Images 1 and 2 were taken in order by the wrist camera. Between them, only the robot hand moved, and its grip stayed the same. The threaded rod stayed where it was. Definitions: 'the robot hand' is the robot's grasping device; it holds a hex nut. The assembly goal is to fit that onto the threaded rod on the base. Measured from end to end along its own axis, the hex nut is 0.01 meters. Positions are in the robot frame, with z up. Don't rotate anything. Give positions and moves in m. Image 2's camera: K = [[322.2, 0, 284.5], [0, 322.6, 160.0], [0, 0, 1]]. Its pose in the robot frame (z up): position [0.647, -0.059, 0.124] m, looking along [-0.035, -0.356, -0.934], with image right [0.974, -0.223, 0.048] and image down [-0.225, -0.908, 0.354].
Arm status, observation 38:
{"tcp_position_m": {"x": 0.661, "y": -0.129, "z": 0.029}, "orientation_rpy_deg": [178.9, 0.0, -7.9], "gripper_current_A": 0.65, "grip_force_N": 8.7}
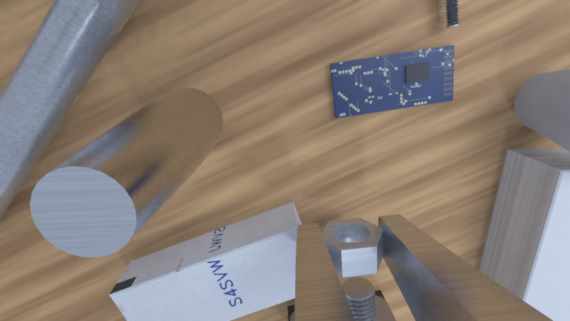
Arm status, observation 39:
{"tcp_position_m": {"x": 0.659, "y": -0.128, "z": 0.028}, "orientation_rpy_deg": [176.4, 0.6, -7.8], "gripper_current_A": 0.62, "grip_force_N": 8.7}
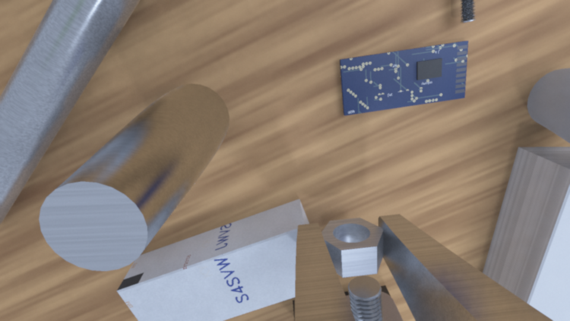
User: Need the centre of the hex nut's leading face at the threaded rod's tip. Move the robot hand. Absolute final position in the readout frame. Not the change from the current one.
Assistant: {"x": 0.661, "y": -0.141, "z": 0.028}
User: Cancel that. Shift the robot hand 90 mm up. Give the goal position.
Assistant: {"x": 0.659, "y": -0.128, "z": 0.118}
